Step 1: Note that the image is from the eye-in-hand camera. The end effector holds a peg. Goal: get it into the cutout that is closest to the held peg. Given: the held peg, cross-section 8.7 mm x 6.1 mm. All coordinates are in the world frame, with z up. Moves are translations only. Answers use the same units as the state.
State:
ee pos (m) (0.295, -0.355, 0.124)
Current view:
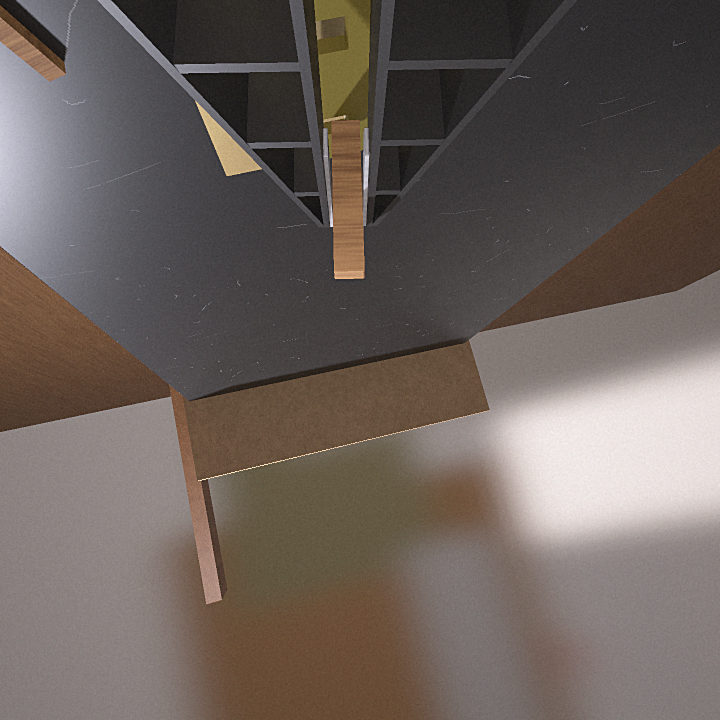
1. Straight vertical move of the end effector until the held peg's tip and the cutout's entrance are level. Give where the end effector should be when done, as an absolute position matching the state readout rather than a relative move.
(0.295, -0.355, 0.123)
